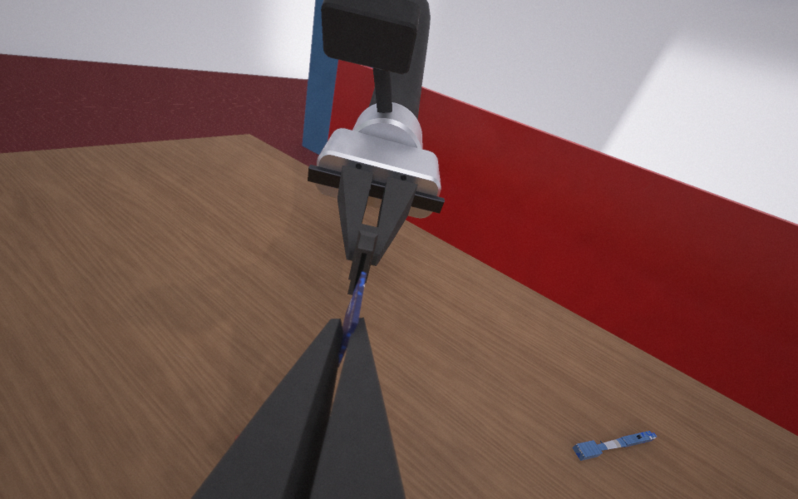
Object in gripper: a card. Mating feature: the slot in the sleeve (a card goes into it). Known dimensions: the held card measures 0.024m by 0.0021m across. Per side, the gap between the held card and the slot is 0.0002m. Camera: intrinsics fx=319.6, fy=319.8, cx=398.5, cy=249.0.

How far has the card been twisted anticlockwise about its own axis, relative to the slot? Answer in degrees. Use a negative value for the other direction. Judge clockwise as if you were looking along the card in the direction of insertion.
-7
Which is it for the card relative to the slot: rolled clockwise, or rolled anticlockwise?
clockwise
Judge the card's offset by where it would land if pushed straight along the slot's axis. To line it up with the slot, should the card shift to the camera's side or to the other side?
the other side
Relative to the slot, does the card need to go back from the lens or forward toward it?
Back from the lens, 2.1 mm.
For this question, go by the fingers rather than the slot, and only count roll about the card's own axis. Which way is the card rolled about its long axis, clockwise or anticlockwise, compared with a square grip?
clockwise
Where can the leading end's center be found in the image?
(355, 293)
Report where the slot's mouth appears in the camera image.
(359, 273)
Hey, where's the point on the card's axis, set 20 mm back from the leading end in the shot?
(349, 323)
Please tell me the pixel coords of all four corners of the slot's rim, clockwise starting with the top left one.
(361, 252), (367, 253), (357, 293), (352, 292)
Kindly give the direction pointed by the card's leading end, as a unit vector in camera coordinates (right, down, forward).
[0.00, -0.48, 0.88]
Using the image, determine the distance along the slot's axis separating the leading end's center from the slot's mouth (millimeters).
19.3 mm
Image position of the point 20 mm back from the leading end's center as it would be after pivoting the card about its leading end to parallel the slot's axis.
(349, 323)
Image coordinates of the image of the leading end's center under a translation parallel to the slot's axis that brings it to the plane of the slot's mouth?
(360, 270)
